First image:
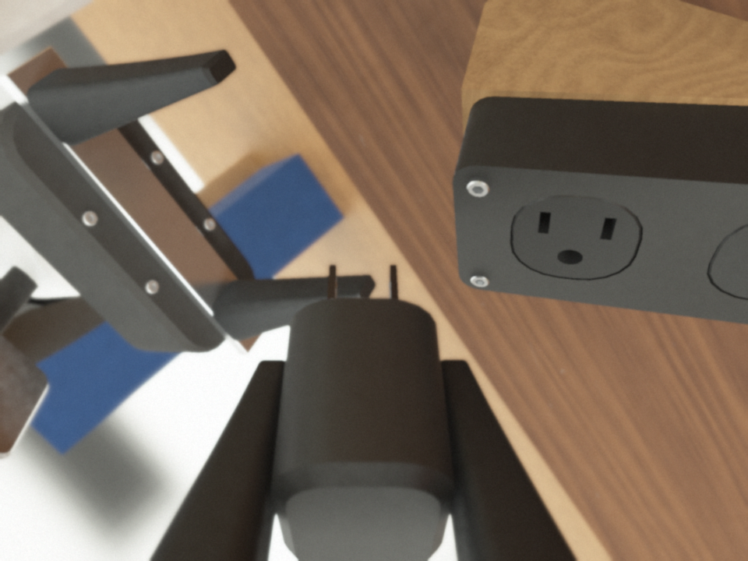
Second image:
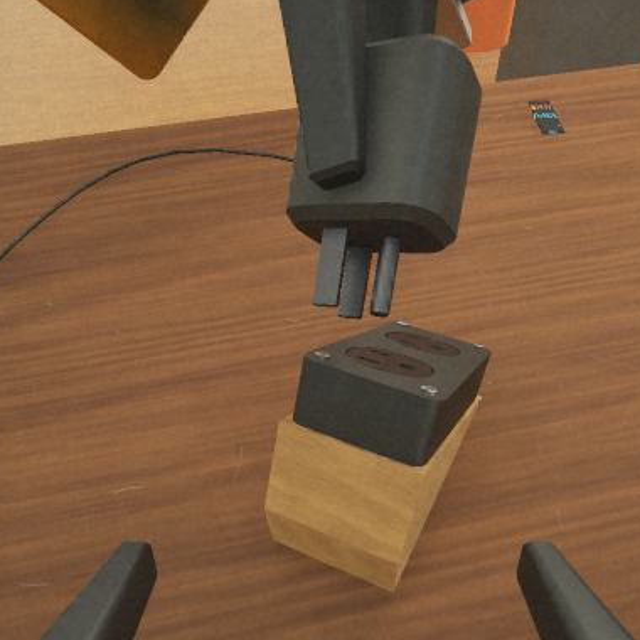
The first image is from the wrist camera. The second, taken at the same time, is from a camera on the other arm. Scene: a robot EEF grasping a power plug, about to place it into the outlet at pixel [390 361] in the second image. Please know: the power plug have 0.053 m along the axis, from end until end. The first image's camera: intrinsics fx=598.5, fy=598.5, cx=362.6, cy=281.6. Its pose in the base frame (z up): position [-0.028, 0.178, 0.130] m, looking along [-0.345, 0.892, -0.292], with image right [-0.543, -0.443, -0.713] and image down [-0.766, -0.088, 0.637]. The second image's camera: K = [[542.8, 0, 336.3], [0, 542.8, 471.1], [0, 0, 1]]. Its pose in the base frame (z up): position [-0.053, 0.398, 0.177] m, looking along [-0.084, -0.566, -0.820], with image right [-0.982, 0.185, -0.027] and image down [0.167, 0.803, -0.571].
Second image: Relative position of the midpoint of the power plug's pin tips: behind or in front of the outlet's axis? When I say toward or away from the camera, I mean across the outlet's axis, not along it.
In front
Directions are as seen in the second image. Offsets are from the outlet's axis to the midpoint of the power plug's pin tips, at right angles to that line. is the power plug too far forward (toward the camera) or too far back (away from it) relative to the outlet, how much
too far forward, 41 mm
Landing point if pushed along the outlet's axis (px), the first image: (384, 222)
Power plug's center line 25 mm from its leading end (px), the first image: (363, 385)
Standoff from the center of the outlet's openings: 19 mm
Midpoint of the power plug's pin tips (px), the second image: (356, 314)
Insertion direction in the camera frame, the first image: [0.26, -0.82, 0.51]
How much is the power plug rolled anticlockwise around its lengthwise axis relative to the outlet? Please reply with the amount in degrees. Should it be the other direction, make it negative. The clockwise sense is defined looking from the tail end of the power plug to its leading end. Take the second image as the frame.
-8
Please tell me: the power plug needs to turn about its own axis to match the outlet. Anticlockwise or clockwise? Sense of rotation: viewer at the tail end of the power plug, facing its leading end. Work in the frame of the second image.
Anticlockwise
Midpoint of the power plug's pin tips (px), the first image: (363, 290)
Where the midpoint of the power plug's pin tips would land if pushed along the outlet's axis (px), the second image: (339, 390)
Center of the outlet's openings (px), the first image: (572, 241)
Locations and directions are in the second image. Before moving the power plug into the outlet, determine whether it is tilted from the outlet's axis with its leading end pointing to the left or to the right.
Right
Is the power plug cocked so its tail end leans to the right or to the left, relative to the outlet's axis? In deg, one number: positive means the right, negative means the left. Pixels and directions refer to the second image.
-4
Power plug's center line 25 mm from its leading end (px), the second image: (374, 205)
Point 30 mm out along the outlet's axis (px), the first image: (559, 364)
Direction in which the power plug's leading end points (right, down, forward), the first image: [0.00, -0.72, 0.70]
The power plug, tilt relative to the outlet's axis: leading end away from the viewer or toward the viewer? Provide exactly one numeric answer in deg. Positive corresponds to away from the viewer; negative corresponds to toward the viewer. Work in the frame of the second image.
-19
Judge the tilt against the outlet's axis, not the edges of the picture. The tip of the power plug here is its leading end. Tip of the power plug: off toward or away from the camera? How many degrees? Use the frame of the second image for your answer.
Toward, 19°
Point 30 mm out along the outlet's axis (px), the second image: (414, 264)
